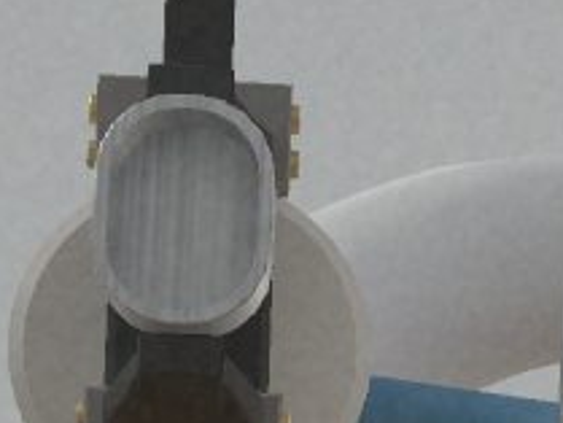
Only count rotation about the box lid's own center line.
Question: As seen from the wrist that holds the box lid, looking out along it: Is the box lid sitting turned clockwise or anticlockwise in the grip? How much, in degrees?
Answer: anticlockwise, 1 degree

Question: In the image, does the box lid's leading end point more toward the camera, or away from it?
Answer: toward
